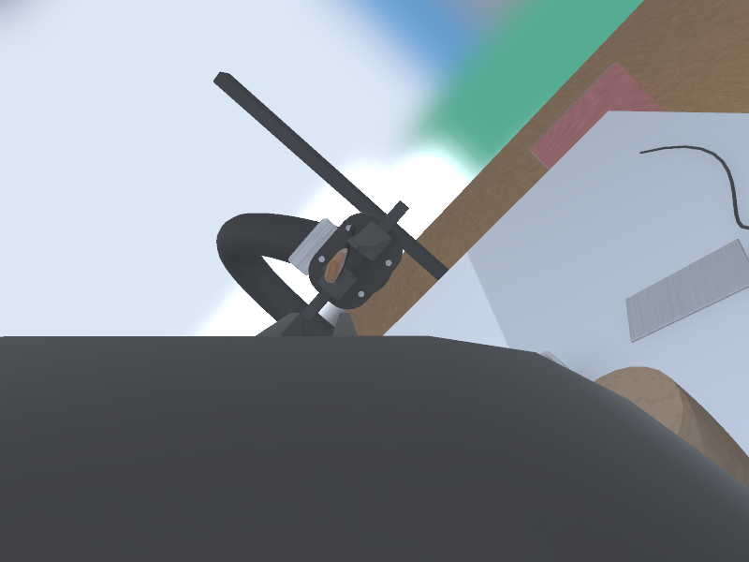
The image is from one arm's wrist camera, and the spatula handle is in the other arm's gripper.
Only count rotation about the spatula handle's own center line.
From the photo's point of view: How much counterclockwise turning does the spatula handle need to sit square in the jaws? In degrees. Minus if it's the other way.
-25
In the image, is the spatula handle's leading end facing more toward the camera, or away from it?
Toward
